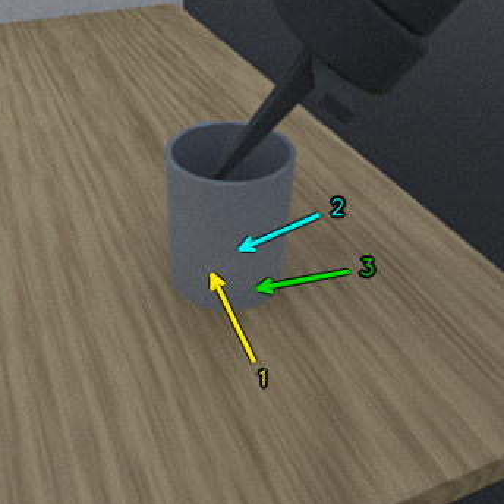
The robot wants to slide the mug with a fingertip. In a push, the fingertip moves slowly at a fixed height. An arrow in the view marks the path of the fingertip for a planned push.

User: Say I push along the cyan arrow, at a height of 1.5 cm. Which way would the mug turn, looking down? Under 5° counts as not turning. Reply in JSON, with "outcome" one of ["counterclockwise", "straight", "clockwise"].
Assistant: {"outcome": "clockwise"}
